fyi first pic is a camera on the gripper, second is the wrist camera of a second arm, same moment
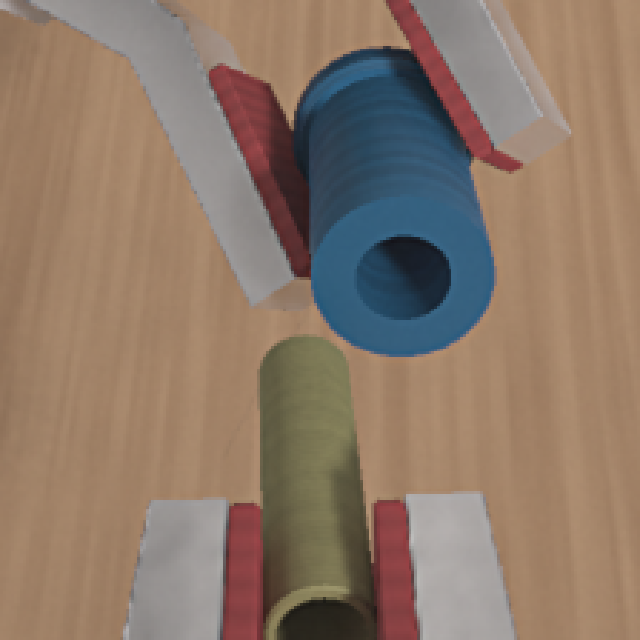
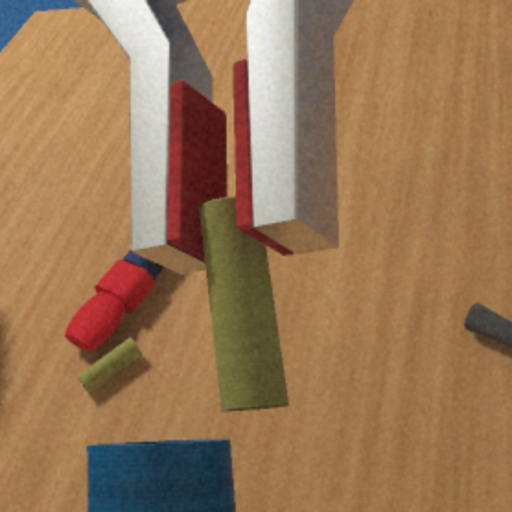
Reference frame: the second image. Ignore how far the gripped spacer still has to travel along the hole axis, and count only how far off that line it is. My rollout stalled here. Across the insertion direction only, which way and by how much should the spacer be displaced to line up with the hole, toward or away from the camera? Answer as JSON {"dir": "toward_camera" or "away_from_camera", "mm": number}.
{"dir": "toward_camera", "mm": 1.1}
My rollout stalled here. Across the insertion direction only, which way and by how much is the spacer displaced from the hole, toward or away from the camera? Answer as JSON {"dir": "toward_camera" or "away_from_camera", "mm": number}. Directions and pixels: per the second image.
{"dir": "away_from_camera", "mm": 1.1}
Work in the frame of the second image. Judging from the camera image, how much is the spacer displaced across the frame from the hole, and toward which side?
10.3 mm toward the right
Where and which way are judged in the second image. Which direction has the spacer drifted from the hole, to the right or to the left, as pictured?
It has drifted to the right.
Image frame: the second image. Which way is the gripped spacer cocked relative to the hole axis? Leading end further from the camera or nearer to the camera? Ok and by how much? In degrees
2° nearer
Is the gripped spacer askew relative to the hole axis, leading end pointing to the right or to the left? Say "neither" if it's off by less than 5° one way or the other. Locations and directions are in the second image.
neither
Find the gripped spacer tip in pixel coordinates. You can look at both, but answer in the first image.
[303, 373]
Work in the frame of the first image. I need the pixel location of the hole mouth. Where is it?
[403, 278]
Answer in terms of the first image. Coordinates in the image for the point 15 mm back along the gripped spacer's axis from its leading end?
[314, 534]
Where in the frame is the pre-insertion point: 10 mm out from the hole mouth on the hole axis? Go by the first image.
[415, 366]
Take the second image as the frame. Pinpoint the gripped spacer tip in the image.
[254, 408]
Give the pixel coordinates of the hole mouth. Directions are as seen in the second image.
[158, 442]
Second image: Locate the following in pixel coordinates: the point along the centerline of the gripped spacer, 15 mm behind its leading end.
[237, 266]
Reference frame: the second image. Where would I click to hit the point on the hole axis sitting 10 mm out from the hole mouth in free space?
[153, 341]
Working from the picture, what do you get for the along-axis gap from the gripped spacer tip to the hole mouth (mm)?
2.8
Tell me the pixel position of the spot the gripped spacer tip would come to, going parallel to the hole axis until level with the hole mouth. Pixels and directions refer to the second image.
[257, 437]
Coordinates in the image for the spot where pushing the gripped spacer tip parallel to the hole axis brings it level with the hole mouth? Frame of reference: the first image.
[303, 348]
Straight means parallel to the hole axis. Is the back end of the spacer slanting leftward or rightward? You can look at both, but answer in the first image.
It slants rightward.
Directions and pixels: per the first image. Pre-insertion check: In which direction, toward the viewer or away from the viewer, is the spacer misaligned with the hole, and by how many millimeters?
Away from the viewer, 6.0 mm
